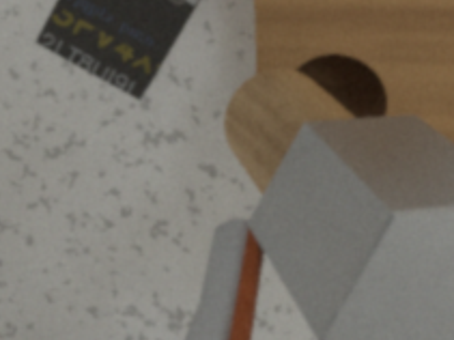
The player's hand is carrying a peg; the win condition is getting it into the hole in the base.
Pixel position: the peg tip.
(277, 121)

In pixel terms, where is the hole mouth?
(335, 102)

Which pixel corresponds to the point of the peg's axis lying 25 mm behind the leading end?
(310, 158)

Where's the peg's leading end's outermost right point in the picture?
(328, 126)

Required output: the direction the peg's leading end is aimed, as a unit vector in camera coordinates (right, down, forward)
[-0.33, -0.26, 0.91]

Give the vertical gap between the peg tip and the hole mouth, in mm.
13.9

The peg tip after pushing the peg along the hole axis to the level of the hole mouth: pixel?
(283, 94)

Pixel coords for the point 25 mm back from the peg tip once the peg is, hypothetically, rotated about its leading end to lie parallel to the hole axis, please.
(264, 177)

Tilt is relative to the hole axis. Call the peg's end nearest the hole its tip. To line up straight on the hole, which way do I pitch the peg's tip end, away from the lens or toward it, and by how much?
Toward the lens, 11°

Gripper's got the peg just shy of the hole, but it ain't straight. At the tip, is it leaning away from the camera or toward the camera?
Away

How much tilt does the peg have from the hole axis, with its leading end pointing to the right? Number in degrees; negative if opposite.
-18

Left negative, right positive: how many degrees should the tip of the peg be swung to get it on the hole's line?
18°
